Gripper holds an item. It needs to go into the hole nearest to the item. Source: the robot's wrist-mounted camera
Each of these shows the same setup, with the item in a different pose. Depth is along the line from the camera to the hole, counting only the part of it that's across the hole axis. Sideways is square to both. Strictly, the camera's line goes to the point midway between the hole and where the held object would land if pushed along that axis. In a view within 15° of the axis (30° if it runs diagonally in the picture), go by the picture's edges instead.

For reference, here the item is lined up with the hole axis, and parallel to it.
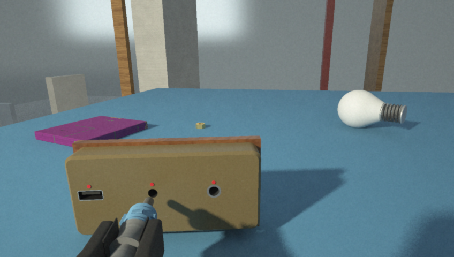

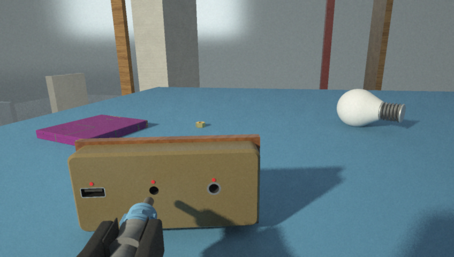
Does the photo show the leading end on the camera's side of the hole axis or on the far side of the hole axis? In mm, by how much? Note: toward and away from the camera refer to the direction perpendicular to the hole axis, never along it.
0.1 mm to the camera's side
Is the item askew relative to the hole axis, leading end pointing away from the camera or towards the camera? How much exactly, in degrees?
0.1° away
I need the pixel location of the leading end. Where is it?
(149, 200)
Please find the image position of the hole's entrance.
(153, 190)
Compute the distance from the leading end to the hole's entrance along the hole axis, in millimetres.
11.1

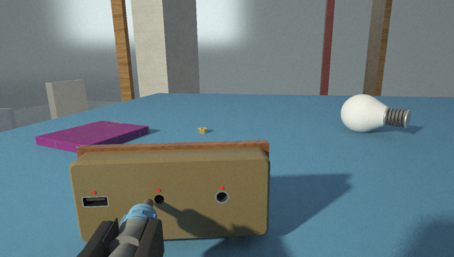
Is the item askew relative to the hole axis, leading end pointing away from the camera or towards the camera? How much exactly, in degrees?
1.2° away
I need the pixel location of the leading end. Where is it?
(149, 202)
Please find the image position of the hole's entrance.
(159, 199)
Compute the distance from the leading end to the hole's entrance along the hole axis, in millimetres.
3.7

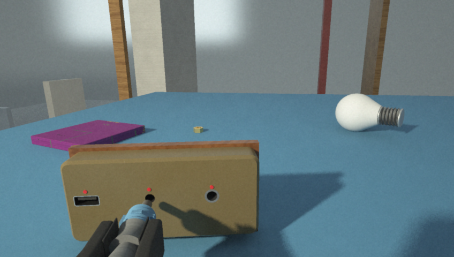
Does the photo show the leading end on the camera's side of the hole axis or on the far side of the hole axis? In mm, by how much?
0.0 mm
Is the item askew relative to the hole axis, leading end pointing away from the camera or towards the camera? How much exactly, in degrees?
3.2° away
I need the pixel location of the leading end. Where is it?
(147, 204)
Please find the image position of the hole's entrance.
(149, 198)
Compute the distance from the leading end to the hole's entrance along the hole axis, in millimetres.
5.8
